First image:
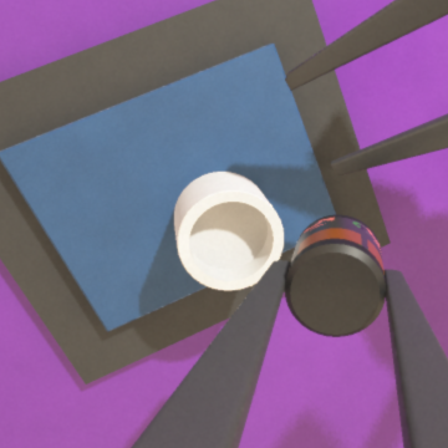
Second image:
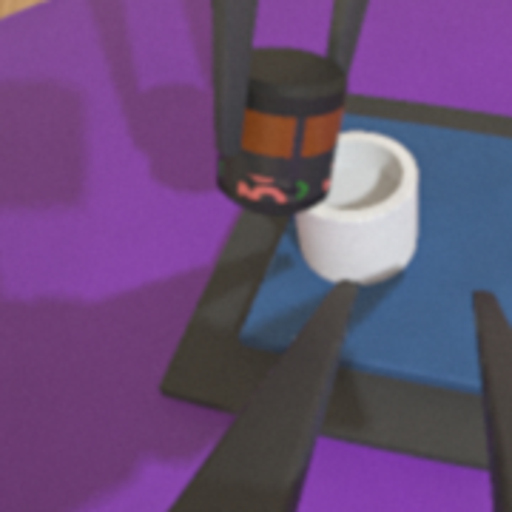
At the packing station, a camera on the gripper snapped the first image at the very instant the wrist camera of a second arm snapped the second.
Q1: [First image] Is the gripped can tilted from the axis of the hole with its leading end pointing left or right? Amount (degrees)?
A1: 20° right
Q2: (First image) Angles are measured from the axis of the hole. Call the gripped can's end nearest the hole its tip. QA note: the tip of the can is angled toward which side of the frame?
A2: Right
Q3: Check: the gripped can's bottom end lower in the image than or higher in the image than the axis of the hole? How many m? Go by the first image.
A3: 0.000 m
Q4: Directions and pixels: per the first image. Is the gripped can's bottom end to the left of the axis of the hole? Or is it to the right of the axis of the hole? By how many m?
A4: 0.036 m right
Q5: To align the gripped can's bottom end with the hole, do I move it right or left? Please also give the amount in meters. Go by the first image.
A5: 0.036 m left
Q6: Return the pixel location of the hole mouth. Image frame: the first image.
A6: [232, 242]
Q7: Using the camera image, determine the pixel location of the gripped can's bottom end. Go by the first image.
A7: [338, 254]
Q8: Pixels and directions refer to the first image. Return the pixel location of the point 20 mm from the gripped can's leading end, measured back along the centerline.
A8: [336, 274]
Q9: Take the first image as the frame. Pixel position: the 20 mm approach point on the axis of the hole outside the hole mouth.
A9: [239, 260]
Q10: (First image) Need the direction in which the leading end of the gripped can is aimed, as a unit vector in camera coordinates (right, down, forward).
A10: [0.05, -0.32, 0.95]
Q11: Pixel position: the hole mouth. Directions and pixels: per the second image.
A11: [353, 173]
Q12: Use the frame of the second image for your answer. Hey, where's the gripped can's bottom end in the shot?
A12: [272, 187]
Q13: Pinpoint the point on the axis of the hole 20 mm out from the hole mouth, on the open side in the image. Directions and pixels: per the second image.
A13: [349, 127]
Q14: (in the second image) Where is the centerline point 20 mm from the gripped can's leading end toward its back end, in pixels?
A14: [280, 122]
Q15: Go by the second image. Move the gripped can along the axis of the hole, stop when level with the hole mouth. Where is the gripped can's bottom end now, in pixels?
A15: [284, 244]
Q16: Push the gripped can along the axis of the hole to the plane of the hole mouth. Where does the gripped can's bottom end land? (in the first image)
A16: [319, 233]
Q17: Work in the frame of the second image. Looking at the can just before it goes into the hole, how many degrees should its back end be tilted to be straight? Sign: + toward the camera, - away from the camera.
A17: +14°
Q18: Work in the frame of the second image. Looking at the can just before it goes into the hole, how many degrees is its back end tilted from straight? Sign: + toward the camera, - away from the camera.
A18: -14°
